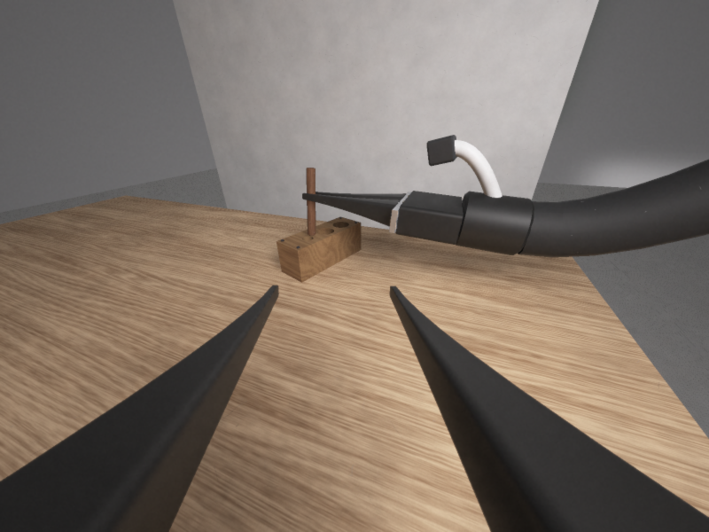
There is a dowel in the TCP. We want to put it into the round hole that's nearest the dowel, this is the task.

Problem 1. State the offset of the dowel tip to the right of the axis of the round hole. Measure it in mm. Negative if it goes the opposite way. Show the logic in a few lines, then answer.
Tip at x=311, y=234, round hole at x=307, y=238
Gap along the axis ≈ 1.7 mm
Pushed straight in, it lands at x=311, y=235
Its miss has a component of 4.3 px to the right
Scale that way ≈ 0.78 px/mm
Offset = 4.3 / 0.78 = 5.5 mm
=> +5.5
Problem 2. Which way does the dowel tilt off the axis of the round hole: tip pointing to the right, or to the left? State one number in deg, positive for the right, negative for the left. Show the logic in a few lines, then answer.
Tip at x=311, y=234
50 mm back along its center line: x=311, y=195
If it were straight, that would be at x=307, y=196
The difference has a component of 3.3 px to the right
At about 0.83 px/mm, that's 3.3 / 0.83 = 4.0 mm
Its rear end leans asin(4.0 / 50) = 5° that way, so its tip points to the left
=> -5
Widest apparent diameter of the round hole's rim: 11 px
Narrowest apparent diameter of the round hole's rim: 4 px
